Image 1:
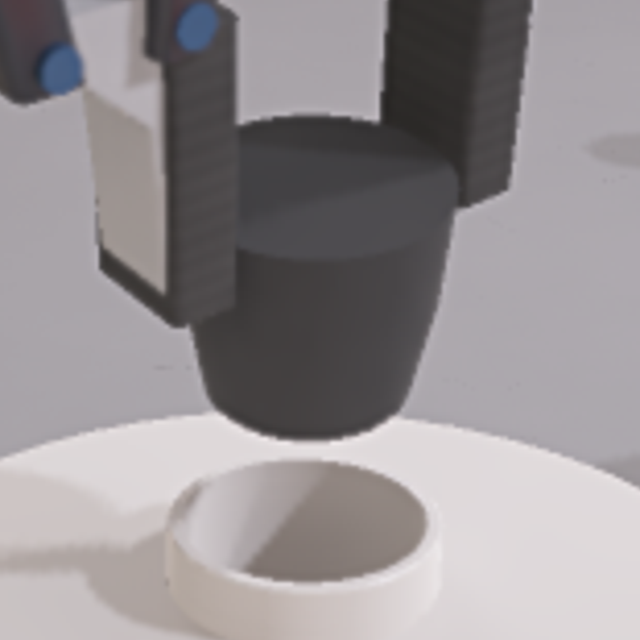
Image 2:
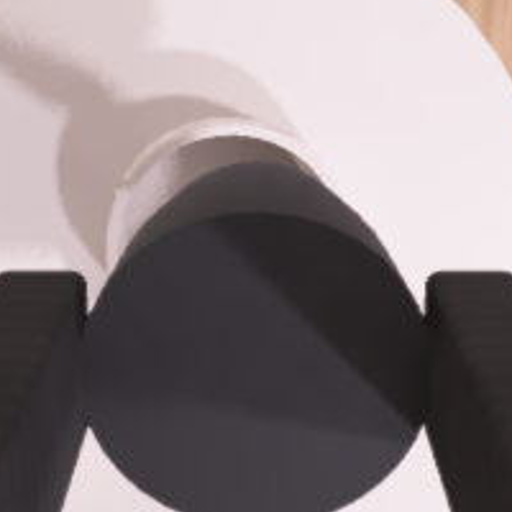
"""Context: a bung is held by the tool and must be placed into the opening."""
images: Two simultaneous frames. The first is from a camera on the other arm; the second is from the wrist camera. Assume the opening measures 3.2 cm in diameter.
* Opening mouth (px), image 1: (303, 517)
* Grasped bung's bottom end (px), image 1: (306, 377)
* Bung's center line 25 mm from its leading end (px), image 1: (313, 202)
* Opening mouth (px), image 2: (231, 247)
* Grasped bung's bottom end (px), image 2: (255, 265)
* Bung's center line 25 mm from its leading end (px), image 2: (255, 366)
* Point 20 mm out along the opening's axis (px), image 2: (244, 282)
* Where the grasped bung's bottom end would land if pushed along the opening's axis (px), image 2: (242, 234)
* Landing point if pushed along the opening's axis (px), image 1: (304, 508)

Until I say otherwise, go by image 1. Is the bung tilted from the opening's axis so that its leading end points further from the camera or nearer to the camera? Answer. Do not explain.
Further

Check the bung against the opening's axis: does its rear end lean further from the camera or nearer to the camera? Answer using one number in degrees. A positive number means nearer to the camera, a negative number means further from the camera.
11

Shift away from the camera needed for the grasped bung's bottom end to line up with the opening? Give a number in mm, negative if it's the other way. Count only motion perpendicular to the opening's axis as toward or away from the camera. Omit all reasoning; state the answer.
-2

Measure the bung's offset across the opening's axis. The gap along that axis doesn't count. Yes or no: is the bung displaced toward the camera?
No

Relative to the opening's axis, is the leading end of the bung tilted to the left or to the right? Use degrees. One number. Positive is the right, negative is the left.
-1
